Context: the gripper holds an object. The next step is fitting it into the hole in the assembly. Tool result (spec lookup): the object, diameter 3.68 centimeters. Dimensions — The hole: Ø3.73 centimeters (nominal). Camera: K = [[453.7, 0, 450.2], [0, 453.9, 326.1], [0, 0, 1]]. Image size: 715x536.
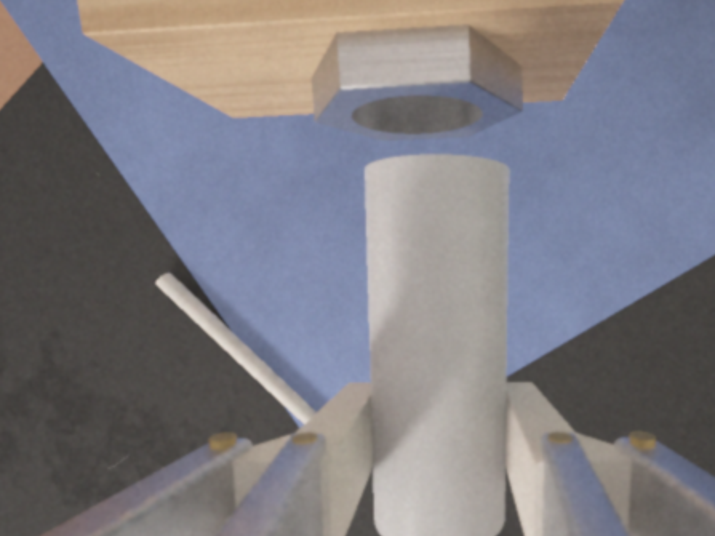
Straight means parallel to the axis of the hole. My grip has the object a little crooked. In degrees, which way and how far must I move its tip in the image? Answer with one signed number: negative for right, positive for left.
2°
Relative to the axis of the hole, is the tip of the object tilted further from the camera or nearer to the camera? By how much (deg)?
Further, 2°
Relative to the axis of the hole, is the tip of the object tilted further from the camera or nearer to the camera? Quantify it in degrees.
Further, 2°
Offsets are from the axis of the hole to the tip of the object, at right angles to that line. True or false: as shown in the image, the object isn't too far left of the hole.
True
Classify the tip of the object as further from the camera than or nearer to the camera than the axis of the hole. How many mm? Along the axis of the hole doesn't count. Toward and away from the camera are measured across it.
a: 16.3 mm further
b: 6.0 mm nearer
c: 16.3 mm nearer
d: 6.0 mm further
c
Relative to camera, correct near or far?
Far
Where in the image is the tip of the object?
[437, 171]
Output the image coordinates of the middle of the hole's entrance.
[417, 117]
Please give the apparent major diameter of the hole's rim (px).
131 px
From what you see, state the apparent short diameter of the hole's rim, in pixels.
39 px
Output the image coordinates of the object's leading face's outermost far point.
[436, 184]
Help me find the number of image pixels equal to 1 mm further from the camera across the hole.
1.0
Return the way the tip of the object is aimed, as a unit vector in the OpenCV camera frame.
[0.00, -0.99, -0.13]
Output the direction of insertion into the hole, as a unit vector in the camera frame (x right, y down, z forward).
[-0.04, -0.99, -0.16]
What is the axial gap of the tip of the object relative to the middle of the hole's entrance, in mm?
17.8 mm
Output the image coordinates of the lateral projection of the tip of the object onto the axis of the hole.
[420, 181]
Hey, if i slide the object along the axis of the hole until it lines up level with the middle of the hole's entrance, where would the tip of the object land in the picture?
[434, 98]
